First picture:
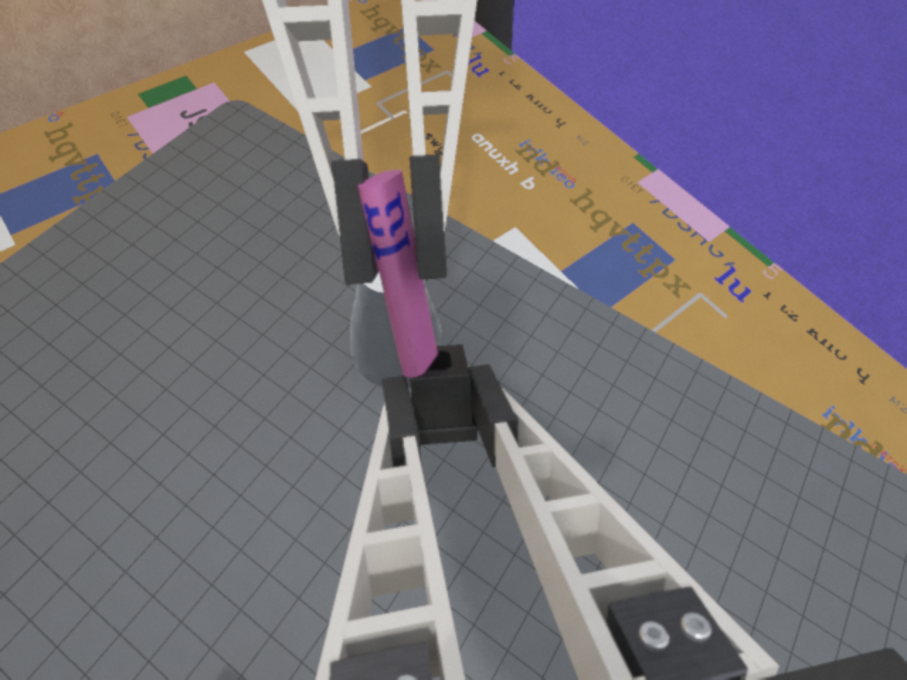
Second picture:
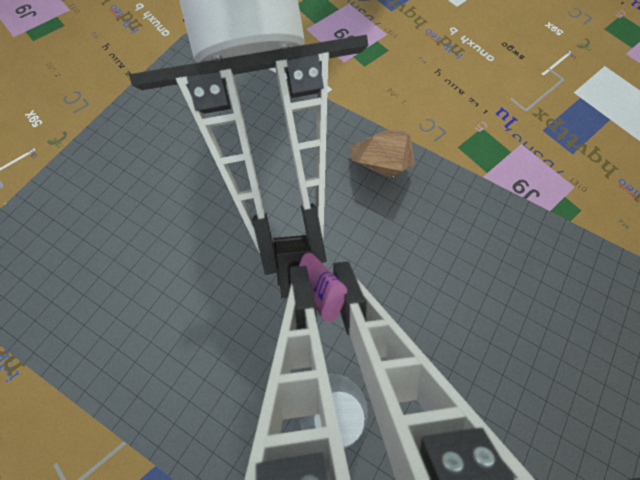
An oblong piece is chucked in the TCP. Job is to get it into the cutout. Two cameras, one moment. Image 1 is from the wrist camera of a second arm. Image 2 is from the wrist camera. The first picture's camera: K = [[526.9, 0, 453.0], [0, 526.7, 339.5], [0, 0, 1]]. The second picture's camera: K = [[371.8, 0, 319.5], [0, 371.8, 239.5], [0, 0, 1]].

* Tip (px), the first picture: (420, 362)
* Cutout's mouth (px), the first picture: (438, 360)
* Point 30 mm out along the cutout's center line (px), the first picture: (432, 275)
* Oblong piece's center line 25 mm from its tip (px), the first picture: (406, 295)
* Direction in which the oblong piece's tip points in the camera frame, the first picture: [0.15, 0.85, 0.50]
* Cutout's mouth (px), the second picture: (295, 275)
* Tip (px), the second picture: (305, 267)
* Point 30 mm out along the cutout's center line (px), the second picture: (300, 301)
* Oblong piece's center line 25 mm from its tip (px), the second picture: (315, 279)
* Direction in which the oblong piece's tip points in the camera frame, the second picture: [-0.23, -0.18, 0.96]
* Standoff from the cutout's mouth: 2.0 mm
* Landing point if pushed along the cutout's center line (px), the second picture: (305, 265)
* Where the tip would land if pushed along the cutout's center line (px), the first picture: (420, 367)
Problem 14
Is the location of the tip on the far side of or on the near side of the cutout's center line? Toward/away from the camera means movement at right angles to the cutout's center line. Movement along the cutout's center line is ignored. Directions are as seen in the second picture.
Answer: Near side
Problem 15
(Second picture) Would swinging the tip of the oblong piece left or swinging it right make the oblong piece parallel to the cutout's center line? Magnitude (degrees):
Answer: Right, 7°
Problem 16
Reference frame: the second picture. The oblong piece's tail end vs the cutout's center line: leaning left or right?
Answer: Right
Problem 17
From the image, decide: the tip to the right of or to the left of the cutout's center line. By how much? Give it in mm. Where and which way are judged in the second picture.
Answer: Right, 6.7 mm
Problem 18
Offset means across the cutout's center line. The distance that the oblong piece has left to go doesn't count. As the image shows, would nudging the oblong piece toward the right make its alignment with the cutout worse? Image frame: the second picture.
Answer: Yes
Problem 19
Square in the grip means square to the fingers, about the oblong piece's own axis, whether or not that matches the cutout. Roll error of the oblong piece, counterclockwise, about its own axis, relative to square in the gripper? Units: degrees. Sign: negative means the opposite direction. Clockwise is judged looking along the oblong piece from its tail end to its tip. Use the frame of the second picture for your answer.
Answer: -26
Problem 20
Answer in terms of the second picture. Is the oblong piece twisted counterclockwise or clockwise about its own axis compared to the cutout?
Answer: Clockwise
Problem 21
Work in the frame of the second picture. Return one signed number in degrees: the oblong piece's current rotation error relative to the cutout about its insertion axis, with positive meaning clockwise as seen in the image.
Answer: 26
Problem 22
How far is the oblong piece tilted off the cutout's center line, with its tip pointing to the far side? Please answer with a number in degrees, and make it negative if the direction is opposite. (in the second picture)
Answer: 9
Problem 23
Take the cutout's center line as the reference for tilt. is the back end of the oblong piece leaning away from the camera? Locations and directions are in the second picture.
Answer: no
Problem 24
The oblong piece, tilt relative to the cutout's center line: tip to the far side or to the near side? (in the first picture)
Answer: Far side
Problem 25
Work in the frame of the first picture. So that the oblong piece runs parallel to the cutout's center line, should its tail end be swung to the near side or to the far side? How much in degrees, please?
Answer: Far side, 10°
